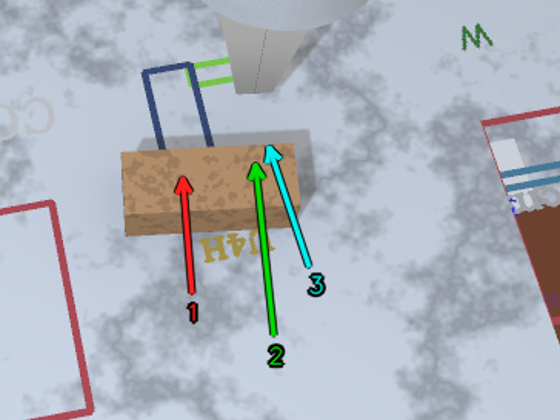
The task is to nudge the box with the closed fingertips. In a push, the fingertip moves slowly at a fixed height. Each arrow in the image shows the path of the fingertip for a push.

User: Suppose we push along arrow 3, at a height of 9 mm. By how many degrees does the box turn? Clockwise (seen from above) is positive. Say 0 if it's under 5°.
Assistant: -43
